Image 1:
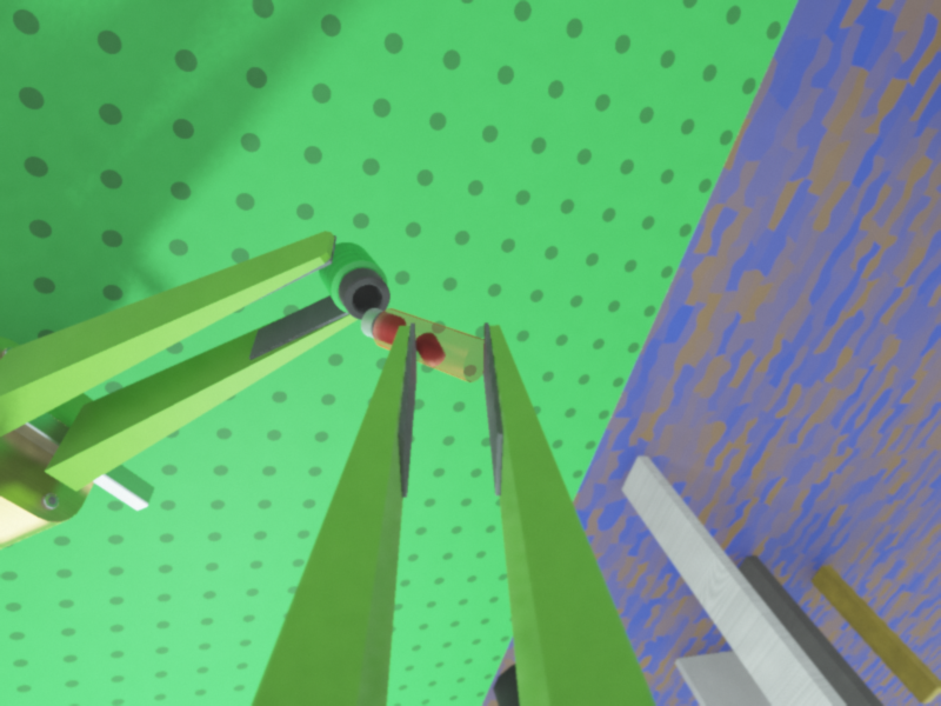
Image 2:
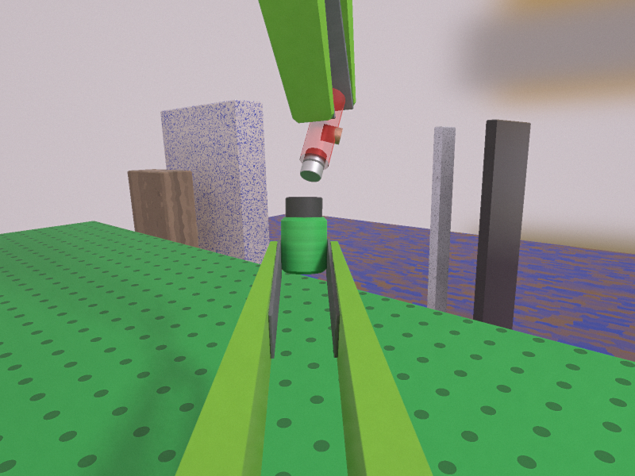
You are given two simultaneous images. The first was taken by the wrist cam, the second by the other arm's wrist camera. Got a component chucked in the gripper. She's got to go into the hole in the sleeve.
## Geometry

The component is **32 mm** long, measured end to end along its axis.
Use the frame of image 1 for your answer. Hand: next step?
Swing the component's back end 29.5° left, pivoting on its tip. Move the component 0.0013 m right and 0.0030 m up in the image. Then guide it straight in.
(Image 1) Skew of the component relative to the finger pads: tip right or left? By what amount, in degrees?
left, 51.6°
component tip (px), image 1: (370, 321)
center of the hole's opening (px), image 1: (368, 299)
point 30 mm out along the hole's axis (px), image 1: (407, 353)
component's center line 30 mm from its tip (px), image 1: (470, 358)
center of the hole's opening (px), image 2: (303, 197)
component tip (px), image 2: (310, 176)
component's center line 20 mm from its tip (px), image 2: (324, 125)
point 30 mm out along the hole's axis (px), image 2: (303, 101)
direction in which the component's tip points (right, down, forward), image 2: [-0.22, 0.90, -0.37]
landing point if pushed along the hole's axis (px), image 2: (310, 196)
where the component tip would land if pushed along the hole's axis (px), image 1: (363, 311)
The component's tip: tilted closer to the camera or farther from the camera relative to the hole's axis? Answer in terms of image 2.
closer
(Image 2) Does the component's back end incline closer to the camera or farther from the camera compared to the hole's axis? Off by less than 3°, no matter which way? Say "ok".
farther
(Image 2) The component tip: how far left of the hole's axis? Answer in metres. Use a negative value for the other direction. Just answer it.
-0.0020
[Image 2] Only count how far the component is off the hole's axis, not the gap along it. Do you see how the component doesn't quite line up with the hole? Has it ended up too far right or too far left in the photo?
It's ended up too far right.
